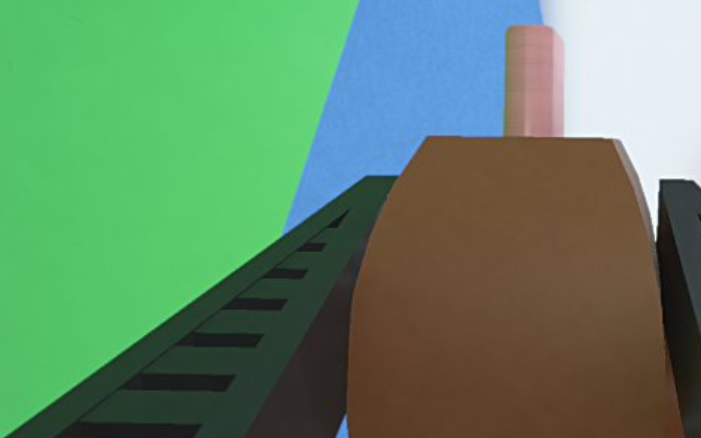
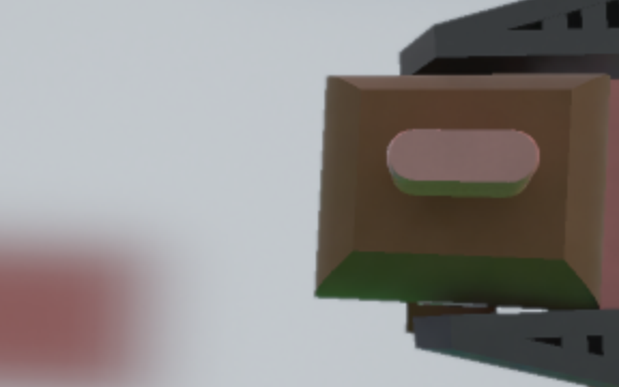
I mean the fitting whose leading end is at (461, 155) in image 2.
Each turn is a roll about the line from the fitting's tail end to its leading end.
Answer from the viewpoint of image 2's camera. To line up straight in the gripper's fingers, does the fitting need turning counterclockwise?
yes
